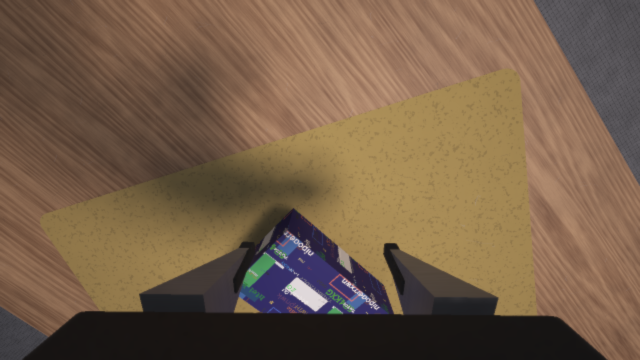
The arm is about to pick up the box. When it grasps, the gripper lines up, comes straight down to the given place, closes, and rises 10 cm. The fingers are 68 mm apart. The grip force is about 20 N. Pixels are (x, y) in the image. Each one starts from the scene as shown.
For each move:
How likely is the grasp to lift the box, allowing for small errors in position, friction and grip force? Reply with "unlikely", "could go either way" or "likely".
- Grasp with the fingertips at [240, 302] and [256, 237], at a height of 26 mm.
unlikely
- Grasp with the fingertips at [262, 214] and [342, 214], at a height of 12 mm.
unlikely
